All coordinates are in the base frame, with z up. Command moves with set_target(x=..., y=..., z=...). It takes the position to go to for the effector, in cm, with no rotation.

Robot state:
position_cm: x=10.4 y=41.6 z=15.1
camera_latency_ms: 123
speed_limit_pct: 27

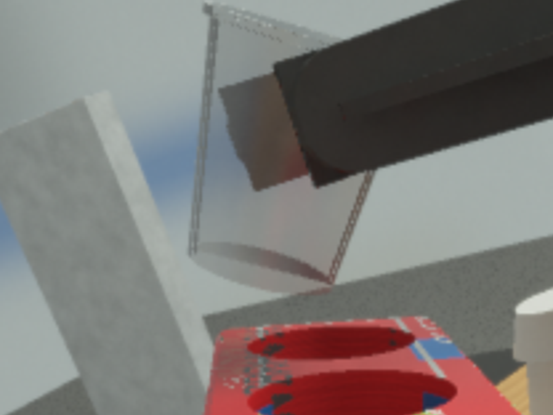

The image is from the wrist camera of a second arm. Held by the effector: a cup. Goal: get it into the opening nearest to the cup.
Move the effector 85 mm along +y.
set_target(x=10.4, y=50.1, z=15.1)

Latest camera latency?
123 ms
